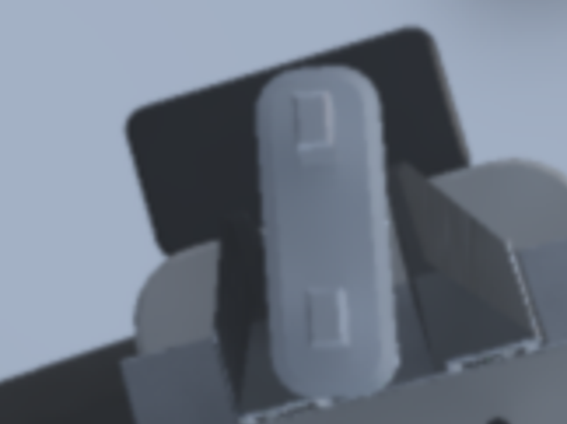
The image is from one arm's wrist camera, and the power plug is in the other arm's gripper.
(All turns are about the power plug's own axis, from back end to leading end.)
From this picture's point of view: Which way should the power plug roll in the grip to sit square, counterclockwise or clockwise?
Counterclockwise
